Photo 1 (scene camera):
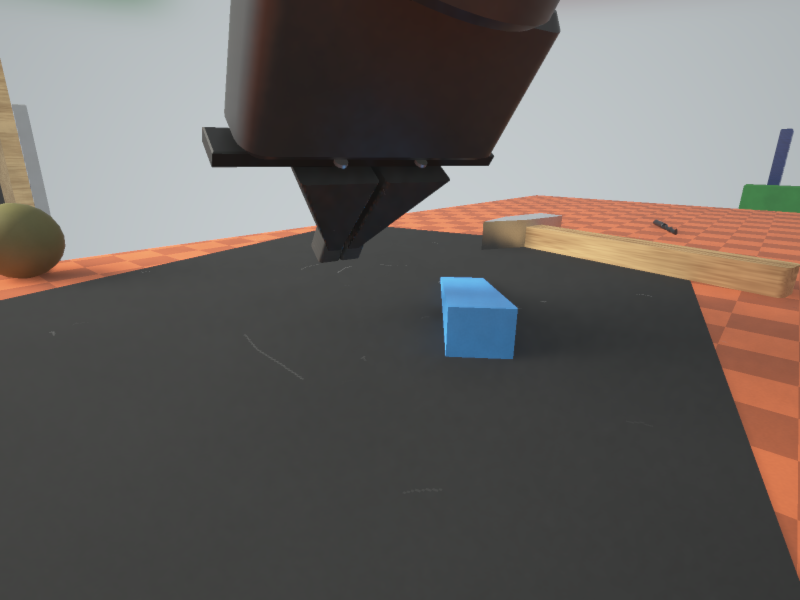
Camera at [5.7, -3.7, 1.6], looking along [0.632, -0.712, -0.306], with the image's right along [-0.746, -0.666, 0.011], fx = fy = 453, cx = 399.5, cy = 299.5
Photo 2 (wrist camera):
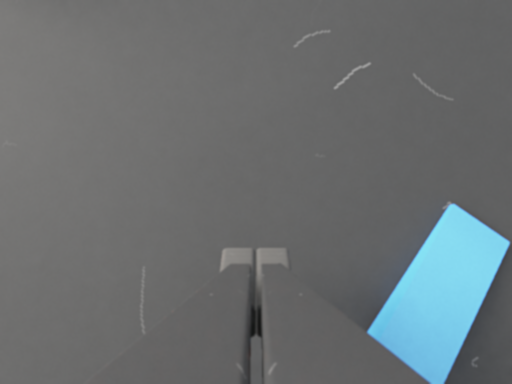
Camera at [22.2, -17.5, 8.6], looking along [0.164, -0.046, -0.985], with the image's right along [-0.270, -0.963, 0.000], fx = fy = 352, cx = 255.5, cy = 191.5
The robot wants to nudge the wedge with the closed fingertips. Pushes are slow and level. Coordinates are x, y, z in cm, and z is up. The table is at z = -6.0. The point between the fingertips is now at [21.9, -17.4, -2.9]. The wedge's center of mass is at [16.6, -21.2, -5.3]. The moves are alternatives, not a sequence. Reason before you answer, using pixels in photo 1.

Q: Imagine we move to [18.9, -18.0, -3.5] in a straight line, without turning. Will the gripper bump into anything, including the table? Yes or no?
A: Path of the gripper's tip: [335, 251] to [391, 273]
Height above the table: 3.1 cm to 2.5 cm
Nothing is in the way.
Answer: No

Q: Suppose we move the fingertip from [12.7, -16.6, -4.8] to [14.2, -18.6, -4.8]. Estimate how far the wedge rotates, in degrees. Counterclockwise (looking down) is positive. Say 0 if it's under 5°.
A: Center of mass: [471, 306]
Path: [496, 348] to [487, 323]
Looking along the push, its line passes 0.3 cm right of the center of mass.
That leaves almost no lever to turn it.
Answer: 0

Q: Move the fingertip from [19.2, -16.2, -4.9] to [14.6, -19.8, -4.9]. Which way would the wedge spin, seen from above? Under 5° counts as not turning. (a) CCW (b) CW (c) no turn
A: Center of mass: [471, 306]
Path: [356, 312] to [495, 316]
Looking along the push, its line passes 2.4 cm right of the center of mass.
Pushing on the right turns it counterclockwise.
Answer: a

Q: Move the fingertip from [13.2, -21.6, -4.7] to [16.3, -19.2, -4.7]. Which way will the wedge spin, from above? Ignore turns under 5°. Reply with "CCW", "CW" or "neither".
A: Center of mass: [471, 306]
Path: [546, 308] to [452, 305]
Looking along the push, its line passes 1.8 cm left of the center of mass.
Pushing on the left turns it clockwise.
Answer: CW

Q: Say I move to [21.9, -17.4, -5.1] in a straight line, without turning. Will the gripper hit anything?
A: Path of the gripper's tip: [335, 251] to [336, 297]
Height above the table: 3.1 cm to 0.9 cm
Nothing is in the way.
Answer: No.

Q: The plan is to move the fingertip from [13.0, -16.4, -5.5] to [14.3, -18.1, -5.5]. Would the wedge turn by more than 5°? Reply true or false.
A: Center of mass: [471, 306]
Path: [483, 367] to [477, 343]
The line of the push goes through the center of mass.
That leaves almost no lever to turn it.
Answer: false
